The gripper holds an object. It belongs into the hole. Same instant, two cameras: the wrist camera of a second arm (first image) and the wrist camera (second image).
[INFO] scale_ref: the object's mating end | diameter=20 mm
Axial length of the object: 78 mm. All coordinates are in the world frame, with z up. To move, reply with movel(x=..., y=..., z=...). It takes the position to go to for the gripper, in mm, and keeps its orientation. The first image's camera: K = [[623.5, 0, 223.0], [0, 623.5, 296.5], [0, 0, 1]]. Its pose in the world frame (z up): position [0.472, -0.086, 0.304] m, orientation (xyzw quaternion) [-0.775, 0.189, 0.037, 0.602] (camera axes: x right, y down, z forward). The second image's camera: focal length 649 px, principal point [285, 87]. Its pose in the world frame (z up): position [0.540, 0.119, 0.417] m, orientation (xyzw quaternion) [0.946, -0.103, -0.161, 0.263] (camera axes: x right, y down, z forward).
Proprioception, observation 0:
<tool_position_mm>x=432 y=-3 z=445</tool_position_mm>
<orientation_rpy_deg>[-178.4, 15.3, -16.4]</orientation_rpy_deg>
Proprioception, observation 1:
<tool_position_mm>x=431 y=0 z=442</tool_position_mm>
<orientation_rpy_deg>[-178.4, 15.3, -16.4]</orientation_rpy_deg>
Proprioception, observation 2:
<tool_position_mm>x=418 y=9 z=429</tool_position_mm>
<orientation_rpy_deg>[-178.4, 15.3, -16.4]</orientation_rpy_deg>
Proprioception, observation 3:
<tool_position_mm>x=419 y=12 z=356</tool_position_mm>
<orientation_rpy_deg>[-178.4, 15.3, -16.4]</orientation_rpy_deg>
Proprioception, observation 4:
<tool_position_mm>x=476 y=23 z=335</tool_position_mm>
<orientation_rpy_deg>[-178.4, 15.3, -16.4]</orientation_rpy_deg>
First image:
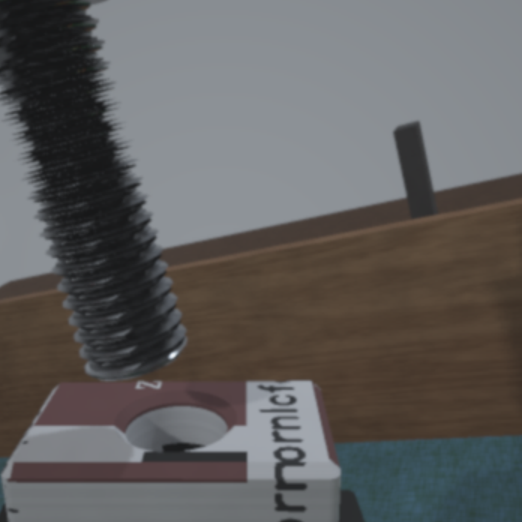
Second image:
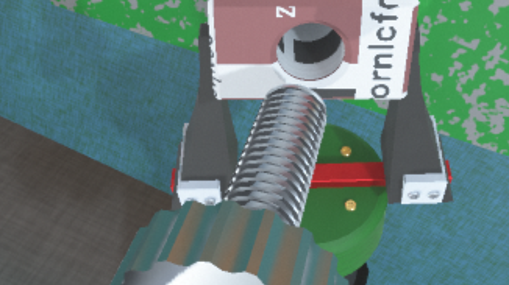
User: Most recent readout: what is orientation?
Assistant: [-178.4, 15.3, -16.4]

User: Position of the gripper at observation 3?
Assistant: x=419 y=12 z=356

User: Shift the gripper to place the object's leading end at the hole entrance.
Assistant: movel(x=479, y=31, z=317)
